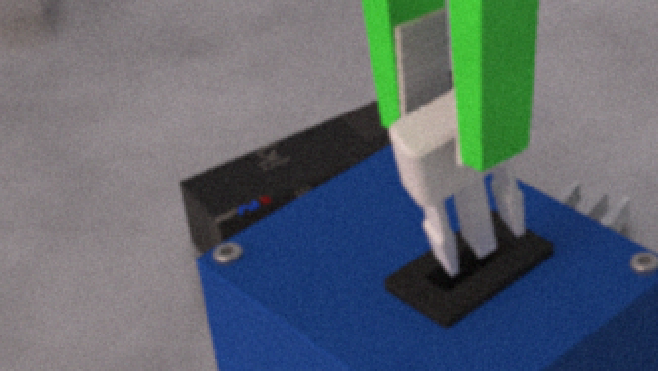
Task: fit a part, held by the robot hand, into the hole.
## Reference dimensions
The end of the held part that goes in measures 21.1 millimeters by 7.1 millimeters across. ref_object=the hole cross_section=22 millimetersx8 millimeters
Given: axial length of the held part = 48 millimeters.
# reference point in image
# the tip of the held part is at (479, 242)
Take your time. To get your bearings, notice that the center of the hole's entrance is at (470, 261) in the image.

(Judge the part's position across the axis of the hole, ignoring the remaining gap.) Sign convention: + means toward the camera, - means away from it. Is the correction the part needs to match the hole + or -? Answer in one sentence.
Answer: The correction is -.

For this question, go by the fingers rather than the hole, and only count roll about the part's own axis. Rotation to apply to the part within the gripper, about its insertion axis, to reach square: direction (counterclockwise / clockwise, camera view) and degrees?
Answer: counterclockwise, 17°

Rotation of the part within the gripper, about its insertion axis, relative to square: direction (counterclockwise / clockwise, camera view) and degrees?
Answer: clockwise, 17°

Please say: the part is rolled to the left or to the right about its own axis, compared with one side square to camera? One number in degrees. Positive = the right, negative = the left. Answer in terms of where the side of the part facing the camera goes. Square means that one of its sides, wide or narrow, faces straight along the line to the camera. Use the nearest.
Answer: 23

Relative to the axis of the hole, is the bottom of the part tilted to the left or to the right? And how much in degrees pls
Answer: Right, 4°

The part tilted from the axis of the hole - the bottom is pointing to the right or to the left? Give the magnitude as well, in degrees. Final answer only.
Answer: Right, 4°

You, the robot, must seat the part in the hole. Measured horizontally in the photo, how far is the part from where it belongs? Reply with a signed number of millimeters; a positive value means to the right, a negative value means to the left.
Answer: +2.5 mm

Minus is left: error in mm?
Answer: 2.5 mm

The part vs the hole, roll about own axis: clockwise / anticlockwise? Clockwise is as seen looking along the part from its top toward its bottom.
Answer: Clockwise

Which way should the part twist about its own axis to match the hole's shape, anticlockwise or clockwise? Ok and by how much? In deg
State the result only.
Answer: Anticlockwise, 14°

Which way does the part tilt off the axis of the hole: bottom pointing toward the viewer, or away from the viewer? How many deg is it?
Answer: Away, 19°

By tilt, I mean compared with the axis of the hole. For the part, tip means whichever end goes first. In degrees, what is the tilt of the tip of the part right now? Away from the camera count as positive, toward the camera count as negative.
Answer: +19°
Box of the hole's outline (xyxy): [422, 231, 516, 292]
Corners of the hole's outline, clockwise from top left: (422, 277), (491, 231), (516, 245), (447, 292)
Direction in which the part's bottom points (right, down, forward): [0.09, 0.61, 0.78]
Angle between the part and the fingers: 26°
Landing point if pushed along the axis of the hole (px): (482, 284)
